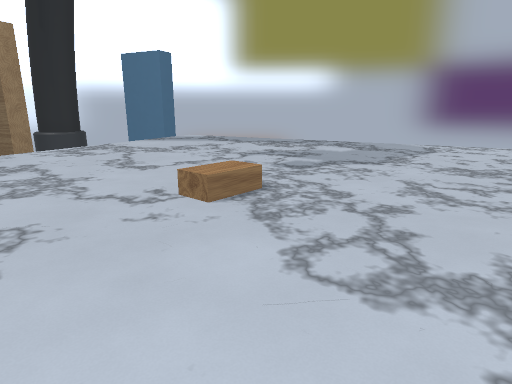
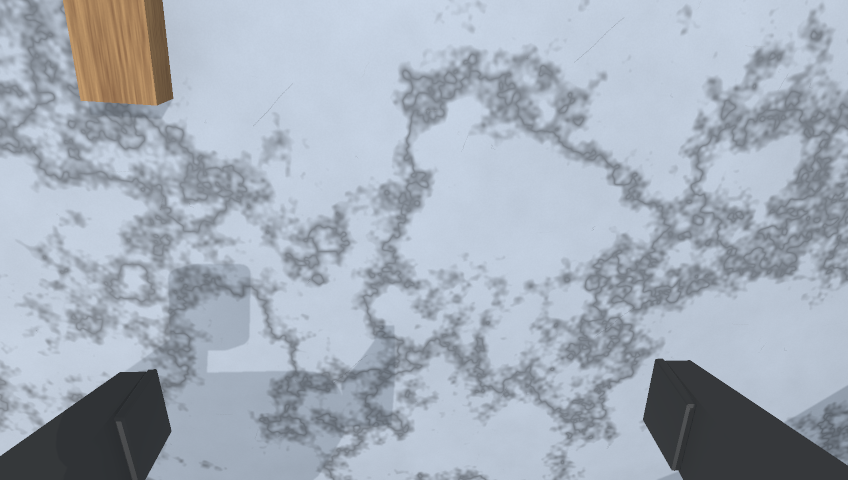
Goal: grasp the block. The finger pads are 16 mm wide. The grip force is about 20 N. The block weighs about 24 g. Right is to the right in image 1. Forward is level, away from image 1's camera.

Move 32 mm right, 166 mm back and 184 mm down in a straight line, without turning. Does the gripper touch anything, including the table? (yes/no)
no
